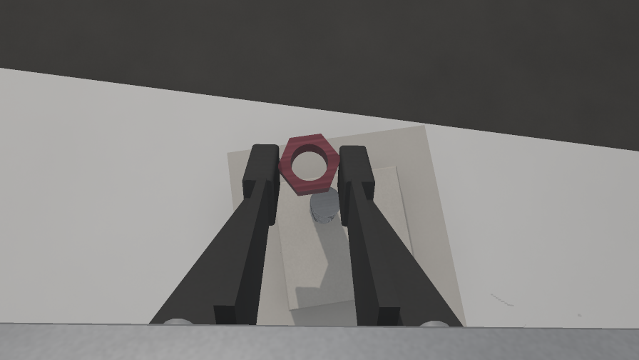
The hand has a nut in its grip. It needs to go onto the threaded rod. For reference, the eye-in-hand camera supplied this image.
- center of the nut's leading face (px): [309, 168]
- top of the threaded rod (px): [325, 201]
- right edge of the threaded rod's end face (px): [341, 201]
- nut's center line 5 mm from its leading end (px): [309, 165]
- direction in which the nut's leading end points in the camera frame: [-0.01, 0.19, 0.98]
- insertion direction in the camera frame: [-0.01, 0.19, 0.98]
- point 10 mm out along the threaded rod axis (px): [327, 196]
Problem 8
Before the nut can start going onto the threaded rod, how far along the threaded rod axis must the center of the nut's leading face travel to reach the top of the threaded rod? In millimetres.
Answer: Can't tell exactly from nearly end-on: probably 0 to 8 mm. A side view would help.
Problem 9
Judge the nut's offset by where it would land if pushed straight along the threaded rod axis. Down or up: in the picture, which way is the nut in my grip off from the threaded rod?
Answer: up
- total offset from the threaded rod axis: 11.0 mm
